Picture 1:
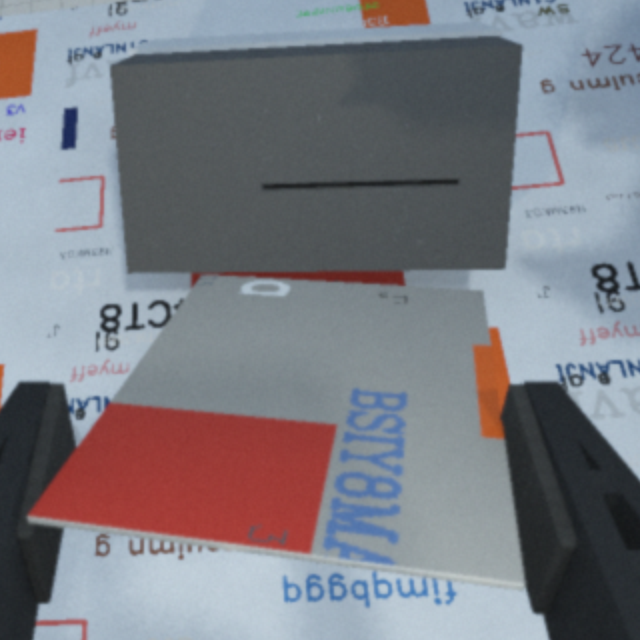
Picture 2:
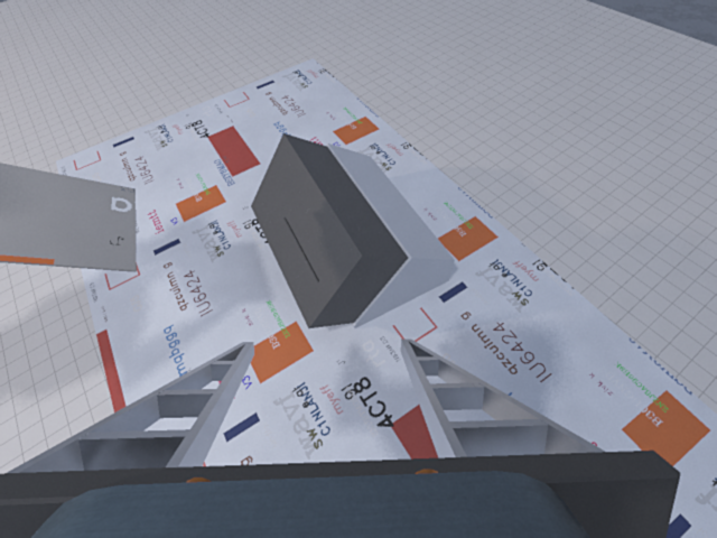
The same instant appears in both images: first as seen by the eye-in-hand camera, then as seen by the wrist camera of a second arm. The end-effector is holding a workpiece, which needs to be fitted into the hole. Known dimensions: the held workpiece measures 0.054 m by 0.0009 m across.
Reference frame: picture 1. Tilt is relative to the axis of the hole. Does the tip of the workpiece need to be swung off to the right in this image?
No.

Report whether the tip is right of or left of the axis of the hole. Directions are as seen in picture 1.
left

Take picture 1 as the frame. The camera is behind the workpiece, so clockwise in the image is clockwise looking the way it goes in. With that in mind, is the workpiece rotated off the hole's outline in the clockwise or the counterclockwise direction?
It's rotated off in the clockwise direction.

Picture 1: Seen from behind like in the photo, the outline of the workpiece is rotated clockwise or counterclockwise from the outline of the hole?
clockwise

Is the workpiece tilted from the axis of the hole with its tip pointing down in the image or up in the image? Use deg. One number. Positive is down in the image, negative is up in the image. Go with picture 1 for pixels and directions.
-1

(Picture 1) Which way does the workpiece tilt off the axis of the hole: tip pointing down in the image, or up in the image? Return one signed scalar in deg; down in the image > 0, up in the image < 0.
-1

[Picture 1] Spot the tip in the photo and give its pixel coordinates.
[336, 283]

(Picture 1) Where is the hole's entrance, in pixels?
[358, 184]

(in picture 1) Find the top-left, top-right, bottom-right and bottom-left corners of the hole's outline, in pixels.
[266, 185], [454, 180], [454, 184], [266, 189]

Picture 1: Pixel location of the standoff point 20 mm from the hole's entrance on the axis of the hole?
[362, 201]

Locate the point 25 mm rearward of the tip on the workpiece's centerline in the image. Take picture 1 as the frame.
[322, 333]

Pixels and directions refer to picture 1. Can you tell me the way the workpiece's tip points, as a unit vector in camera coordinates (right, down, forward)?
[0.26, -0.37, 0.89]

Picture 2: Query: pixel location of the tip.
[135, 226]

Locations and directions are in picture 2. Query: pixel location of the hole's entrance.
[300, 247]

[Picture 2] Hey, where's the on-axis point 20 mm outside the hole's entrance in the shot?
[270, 246]

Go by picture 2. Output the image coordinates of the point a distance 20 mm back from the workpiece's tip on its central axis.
[80, 219]

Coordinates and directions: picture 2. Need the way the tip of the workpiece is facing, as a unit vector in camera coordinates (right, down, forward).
[0.79, 0.09, 0.61]

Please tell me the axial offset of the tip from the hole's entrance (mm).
85.3

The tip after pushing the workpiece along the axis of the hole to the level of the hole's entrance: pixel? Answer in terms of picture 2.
[295, 238]

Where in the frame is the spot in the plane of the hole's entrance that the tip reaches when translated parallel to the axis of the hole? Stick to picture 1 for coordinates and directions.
[331, 185]
